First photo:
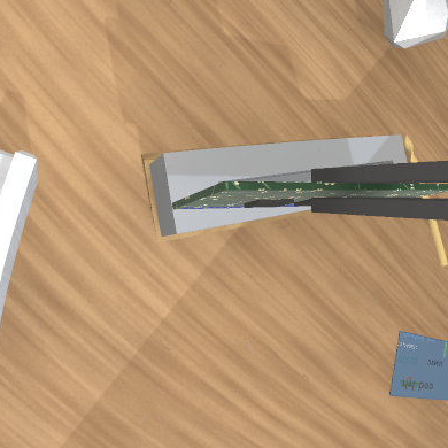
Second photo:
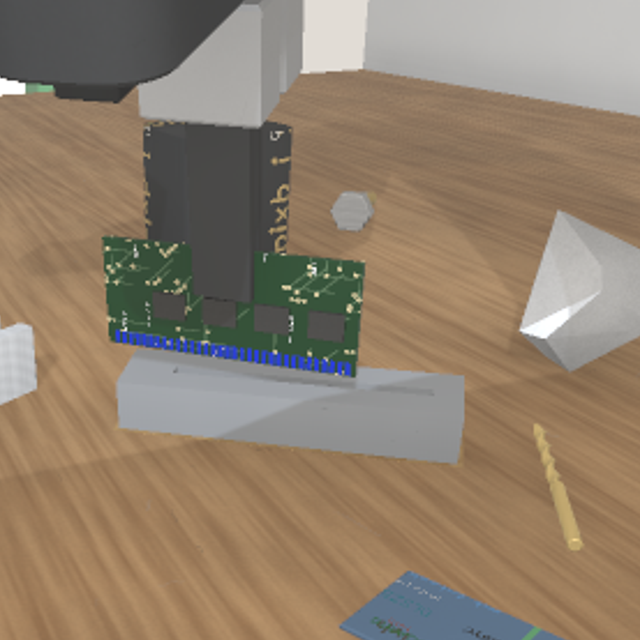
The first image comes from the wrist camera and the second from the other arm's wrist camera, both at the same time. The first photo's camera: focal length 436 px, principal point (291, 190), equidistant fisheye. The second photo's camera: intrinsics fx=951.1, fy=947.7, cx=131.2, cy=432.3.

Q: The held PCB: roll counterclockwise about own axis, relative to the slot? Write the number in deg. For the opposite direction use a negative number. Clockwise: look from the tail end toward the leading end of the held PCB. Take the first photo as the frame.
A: -7
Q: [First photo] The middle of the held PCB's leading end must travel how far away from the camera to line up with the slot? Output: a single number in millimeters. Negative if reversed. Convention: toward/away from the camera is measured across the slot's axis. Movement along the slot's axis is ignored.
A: 19.2
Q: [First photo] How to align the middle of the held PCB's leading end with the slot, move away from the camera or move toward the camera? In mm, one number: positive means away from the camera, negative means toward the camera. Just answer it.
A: 19.2
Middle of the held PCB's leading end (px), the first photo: (292, 203)
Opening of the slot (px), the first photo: (319, 174)
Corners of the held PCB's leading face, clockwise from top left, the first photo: (177, 202), (378, 199), (378, 204), (177, 209)
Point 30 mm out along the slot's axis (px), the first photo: (386, 154)
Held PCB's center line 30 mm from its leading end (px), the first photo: (366, 186)
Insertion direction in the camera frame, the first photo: [-0.54, 0.15, 0.83]
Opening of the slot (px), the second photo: (299, 380)
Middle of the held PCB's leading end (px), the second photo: (227, 357)
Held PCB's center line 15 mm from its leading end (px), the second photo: (227, 306)
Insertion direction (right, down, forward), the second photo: [0.05, 0.85, 0.53]
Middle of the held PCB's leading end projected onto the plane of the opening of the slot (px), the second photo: (227, 388)
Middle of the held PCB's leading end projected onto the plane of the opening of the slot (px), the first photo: (275, 207)
